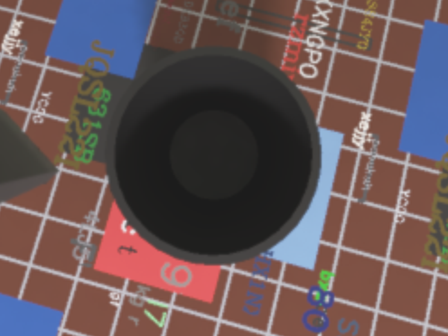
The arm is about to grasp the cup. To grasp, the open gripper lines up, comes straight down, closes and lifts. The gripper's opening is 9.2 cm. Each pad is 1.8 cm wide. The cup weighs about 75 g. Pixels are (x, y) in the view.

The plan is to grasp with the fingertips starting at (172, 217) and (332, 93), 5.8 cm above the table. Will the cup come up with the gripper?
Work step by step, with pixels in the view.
Way in: a finger hits the cup at (174, 253).
Answer: No
